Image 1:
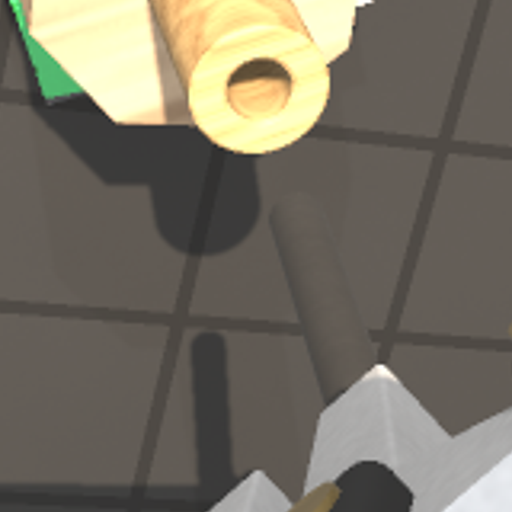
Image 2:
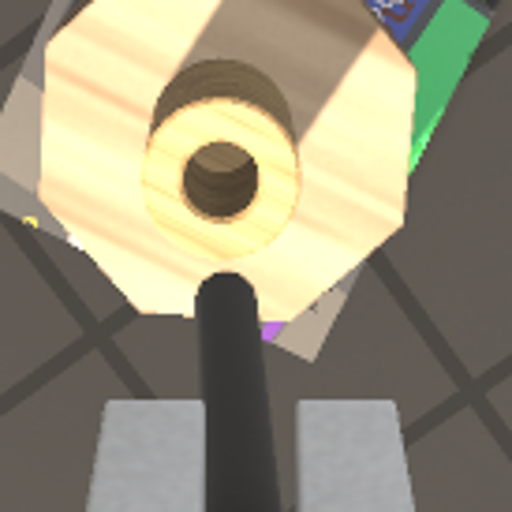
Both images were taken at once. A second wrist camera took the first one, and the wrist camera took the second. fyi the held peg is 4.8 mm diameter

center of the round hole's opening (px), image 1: (260, 91)
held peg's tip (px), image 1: (296, 217)
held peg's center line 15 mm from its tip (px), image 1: (325, 303)
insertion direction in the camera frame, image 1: [-0.28, -0.45, 0.85]
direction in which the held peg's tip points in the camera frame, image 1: [-0.21, -0.41, 0.89]
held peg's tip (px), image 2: (225, 301)
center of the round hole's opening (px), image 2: (221, 180)
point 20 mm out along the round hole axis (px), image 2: (221, 221)
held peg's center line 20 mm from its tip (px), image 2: (232, 384)
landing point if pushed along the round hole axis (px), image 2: (225, 228)
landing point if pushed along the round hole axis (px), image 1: (229, 67)
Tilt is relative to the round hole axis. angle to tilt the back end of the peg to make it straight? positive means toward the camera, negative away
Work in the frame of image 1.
-3.8°
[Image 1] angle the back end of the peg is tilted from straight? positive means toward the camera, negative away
+3.8°
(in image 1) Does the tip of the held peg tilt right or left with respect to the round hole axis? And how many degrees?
2.6 degrees right
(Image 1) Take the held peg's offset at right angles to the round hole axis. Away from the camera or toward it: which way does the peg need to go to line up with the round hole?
away
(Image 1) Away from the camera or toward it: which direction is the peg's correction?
Away from the camera.
